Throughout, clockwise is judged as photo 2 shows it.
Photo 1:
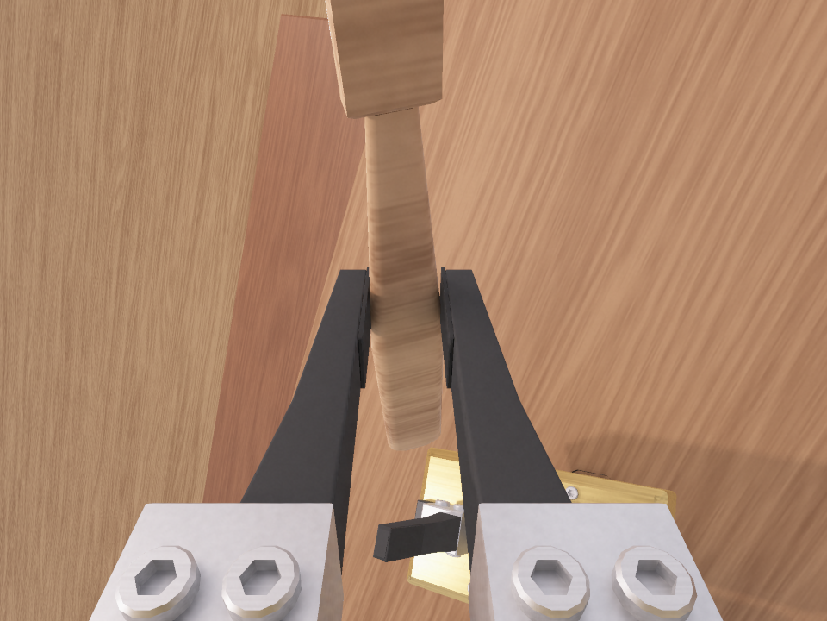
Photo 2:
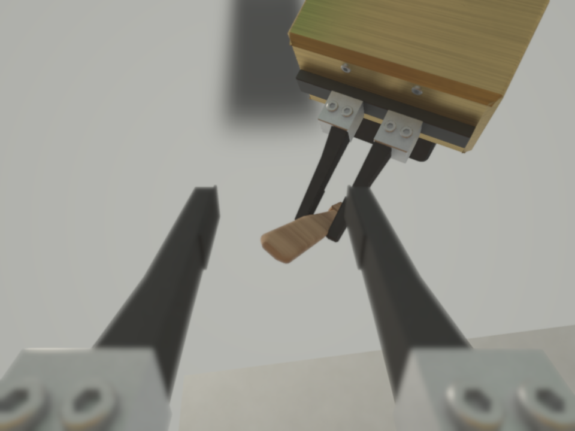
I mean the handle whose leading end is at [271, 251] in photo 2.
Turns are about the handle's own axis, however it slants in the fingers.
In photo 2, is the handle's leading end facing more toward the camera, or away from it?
Toward
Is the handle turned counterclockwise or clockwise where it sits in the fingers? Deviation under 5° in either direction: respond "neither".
Clockwise
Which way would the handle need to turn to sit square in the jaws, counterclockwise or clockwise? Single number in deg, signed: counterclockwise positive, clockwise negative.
+16
